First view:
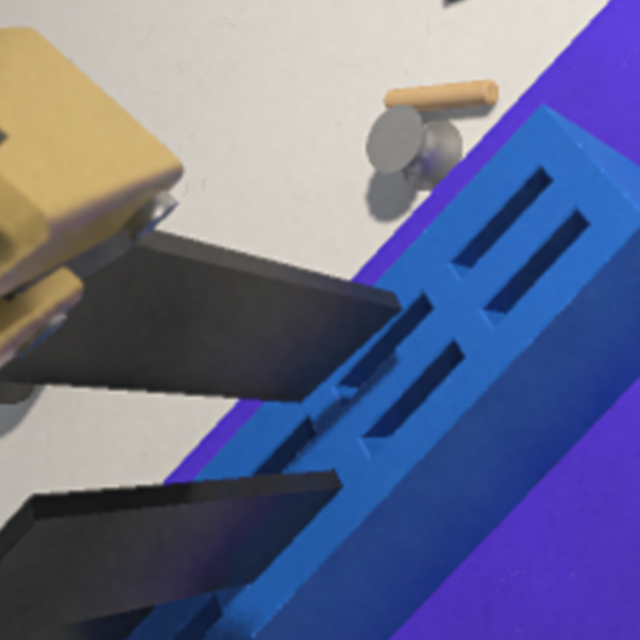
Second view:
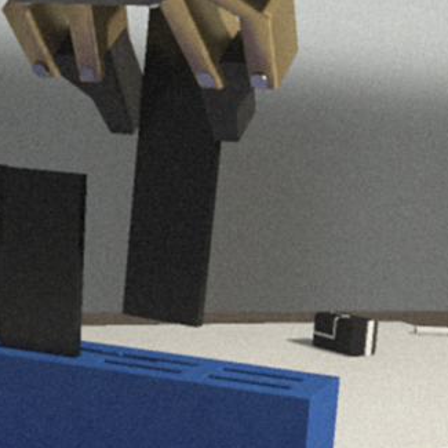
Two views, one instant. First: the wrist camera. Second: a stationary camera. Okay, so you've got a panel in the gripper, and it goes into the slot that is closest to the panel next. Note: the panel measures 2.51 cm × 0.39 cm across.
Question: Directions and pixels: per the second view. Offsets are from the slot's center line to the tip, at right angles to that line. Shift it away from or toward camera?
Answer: Away
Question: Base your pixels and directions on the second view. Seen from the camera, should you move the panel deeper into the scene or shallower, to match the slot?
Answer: Deeper
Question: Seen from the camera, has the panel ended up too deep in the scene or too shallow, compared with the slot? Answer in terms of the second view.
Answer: Too shallow
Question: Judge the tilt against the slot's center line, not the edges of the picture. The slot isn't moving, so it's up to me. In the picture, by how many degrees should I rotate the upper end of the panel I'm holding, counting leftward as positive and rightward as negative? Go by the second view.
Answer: 2°
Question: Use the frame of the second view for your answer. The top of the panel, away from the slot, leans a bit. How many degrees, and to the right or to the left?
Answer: 2° to the right
